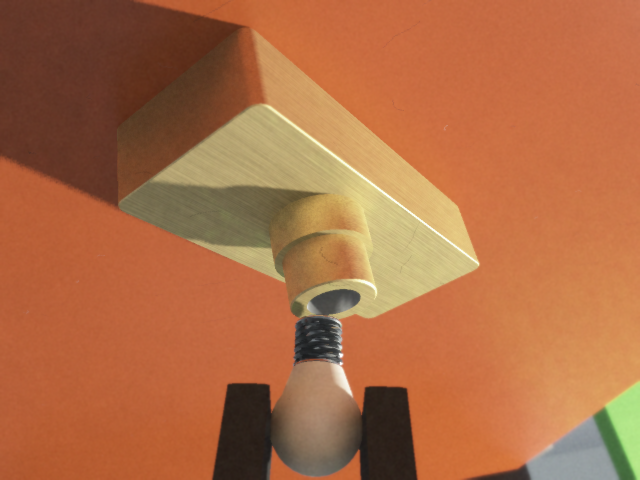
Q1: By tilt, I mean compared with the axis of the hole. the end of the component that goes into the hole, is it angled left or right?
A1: right

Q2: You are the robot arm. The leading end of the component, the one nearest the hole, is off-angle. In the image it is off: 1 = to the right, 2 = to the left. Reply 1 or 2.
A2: 1

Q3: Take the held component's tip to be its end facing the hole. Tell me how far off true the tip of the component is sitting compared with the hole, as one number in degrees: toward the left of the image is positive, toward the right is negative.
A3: -12°

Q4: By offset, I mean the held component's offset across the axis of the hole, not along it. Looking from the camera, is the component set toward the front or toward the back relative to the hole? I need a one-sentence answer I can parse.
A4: It is set toward the back.

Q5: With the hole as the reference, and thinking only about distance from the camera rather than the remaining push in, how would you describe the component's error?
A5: Further from the camera than the target

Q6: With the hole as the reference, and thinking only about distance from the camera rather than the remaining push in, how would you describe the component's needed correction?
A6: Closer to the camera

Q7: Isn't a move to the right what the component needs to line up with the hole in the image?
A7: Yes
